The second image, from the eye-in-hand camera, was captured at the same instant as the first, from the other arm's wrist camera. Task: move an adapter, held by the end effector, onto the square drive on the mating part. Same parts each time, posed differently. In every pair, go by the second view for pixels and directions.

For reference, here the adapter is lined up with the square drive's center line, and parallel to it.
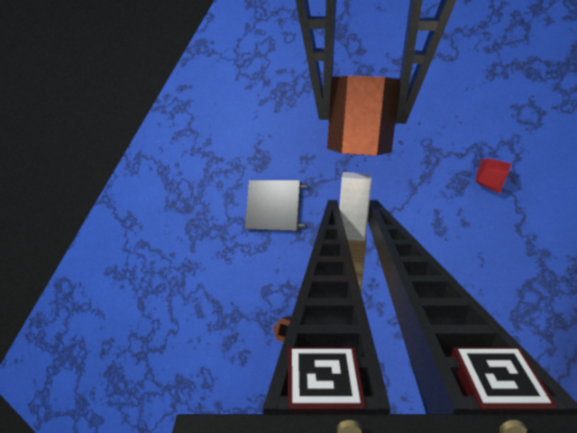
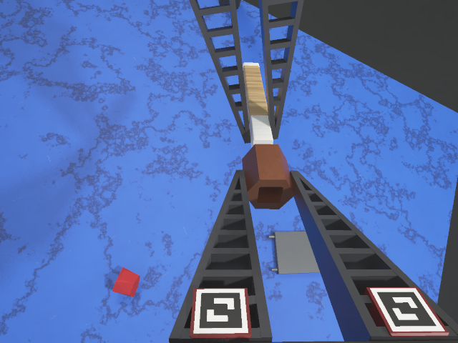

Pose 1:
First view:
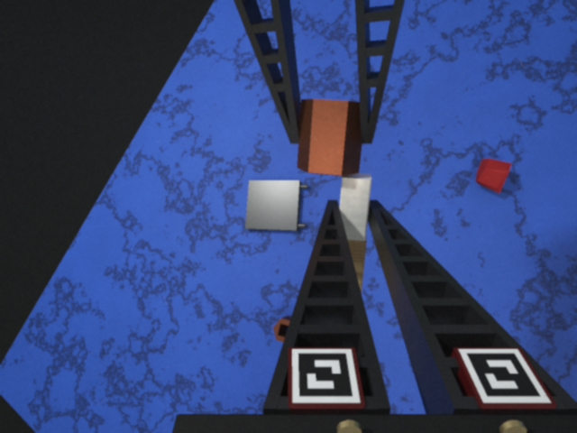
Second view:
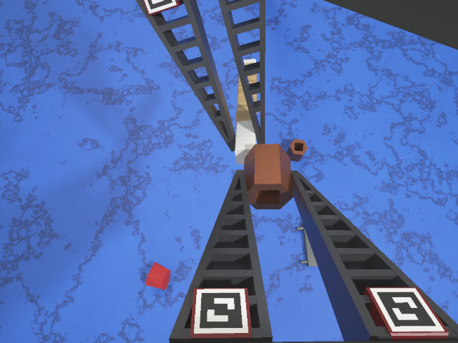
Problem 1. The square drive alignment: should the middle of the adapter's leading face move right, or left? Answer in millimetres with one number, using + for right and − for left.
-13
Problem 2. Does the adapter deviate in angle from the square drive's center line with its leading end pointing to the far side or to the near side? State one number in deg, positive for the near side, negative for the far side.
+2
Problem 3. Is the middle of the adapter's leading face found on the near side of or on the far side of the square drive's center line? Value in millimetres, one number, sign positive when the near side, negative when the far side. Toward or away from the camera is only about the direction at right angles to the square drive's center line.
0
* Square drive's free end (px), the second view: [245, 156]

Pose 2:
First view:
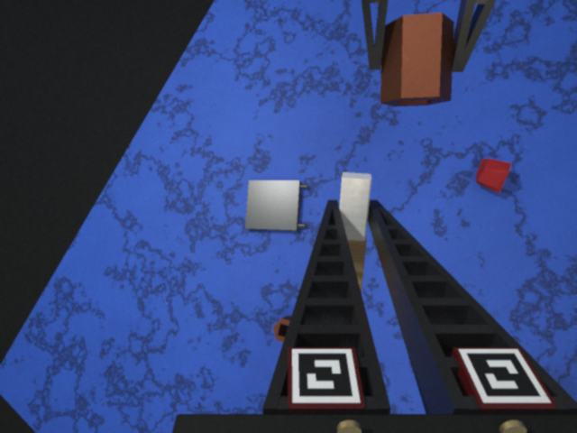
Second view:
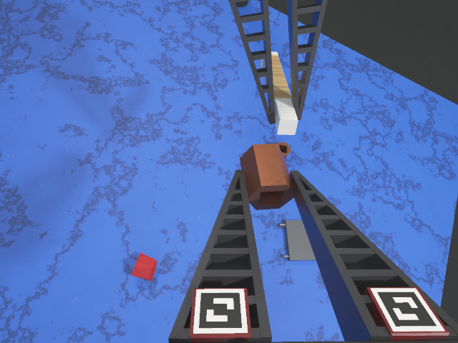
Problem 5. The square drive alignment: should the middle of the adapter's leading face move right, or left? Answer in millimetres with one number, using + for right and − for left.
+20
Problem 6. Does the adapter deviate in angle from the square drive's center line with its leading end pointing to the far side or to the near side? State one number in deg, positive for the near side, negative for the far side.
+9
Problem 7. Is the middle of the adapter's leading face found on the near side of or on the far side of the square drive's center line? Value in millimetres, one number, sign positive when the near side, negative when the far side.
+6
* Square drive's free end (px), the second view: [287, 127]

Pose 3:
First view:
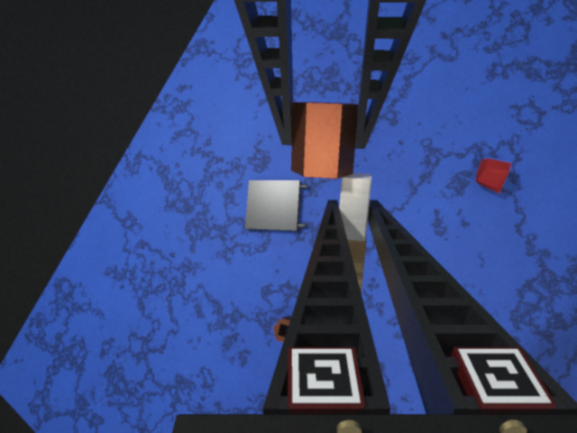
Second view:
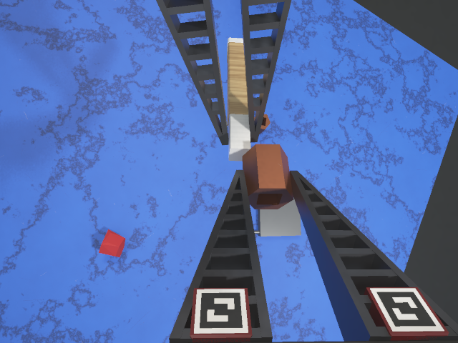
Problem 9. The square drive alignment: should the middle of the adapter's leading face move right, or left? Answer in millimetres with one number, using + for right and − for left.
-15
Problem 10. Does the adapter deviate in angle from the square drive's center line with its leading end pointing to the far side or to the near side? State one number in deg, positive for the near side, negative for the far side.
0
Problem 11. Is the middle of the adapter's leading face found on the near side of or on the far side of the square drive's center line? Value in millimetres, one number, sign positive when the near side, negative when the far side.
-3
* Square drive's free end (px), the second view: [239, 154]
